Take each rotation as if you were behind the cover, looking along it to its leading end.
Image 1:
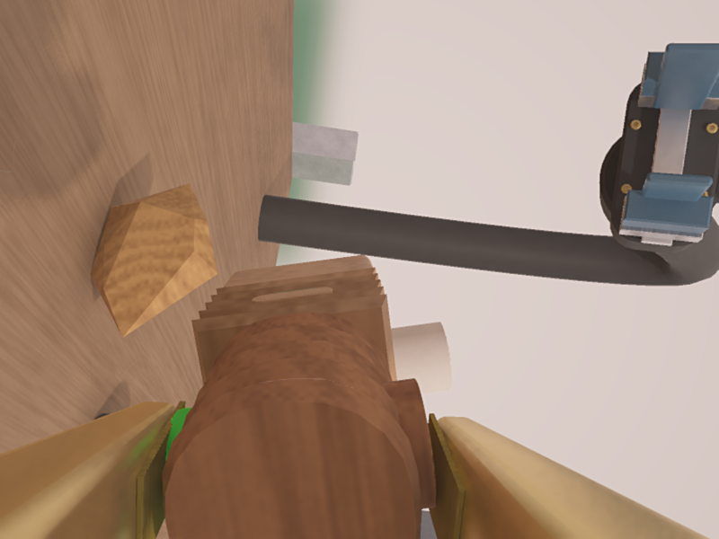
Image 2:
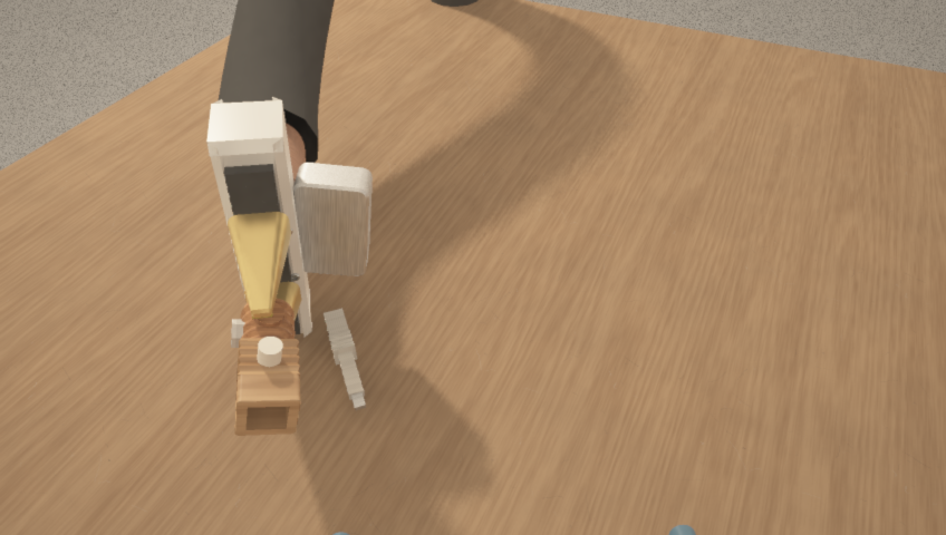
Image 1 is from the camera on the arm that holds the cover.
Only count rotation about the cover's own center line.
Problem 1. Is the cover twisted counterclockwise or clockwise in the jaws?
counterclockwise
